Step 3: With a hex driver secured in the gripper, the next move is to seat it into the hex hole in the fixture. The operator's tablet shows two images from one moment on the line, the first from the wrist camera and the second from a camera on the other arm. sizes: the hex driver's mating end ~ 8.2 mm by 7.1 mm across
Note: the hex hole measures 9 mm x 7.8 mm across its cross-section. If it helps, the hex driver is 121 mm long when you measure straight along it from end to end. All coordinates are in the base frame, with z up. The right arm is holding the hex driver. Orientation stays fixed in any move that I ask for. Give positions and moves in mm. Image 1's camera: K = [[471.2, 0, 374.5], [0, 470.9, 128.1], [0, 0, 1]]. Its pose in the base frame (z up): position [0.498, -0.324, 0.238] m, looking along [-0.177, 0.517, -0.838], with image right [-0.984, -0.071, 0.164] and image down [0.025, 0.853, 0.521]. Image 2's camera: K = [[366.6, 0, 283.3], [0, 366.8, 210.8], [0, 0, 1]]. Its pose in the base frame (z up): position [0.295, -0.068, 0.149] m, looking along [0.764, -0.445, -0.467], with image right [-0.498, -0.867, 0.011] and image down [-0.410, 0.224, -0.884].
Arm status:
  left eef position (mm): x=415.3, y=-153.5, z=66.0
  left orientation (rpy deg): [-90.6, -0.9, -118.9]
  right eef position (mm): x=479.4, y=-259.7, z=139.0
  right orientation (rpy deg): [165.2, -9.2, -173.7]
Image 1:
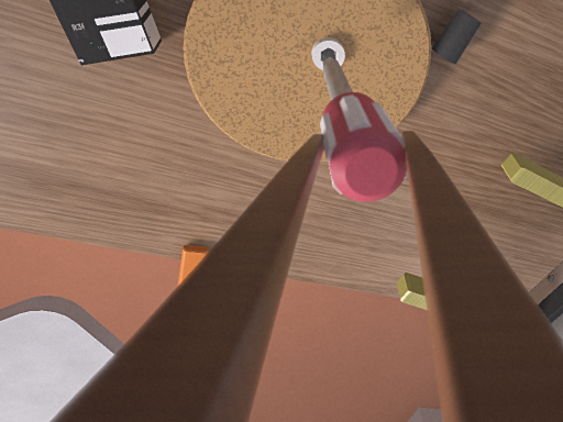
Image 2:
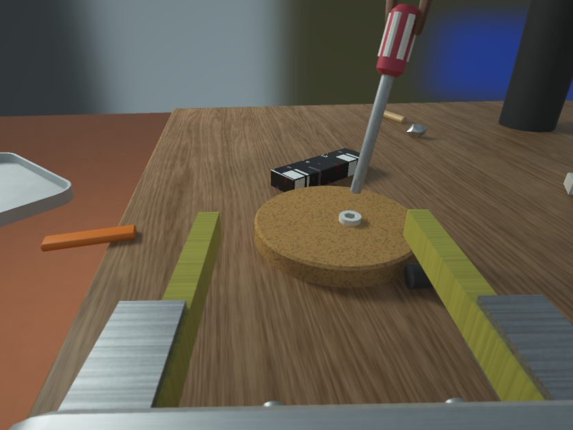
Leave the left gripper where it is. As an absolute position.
x=415.3, y=-153.5, z=66.0

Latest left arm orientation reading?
[-90.6, -0.9, -118.9]
